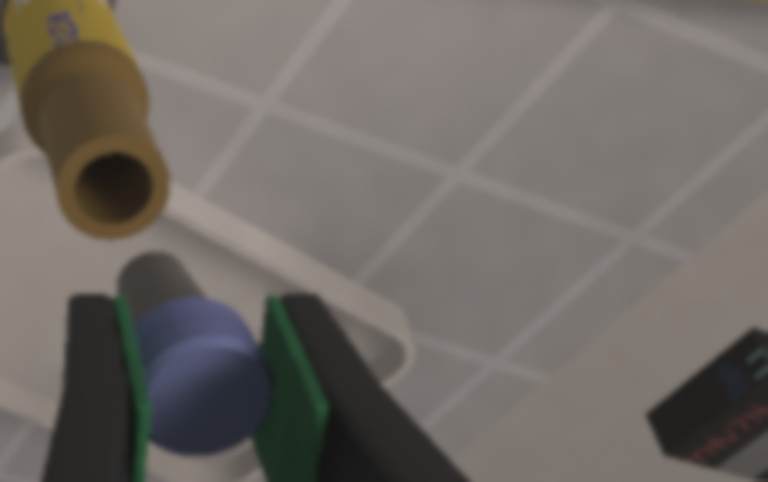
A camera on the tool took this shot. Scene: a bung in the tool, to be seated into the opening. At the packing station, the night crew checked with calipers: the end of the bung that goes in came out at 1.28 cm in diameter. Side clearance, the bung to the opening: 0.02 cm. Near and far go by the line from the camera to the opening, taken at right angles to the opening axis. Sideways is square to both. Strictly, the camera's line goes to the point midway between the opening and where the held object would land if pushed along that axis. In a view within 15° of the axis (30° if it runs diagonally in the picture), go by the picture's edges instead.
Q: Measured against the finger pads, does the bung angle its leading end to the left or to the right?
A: Left

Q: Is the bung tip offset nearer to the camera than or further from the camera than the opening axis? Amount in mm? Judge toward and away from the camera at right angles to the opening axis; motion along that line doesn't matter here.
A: Further, 1.9 mm

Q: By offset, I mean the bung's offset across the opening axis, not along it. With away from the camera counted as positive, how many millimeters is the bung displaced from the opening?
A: 1.9 mm

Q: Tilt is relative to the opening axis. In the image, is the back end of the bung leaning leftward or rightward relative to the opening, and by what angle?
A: Rightward, 3°

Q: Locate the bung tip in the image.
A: (151, 283)

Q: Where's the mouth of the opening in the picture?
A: (113, 188)

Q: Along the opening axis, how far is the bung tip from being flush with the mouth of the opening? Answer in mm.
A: 30.6 mm

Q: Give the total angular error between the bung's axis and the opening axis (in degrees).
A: 3 deg
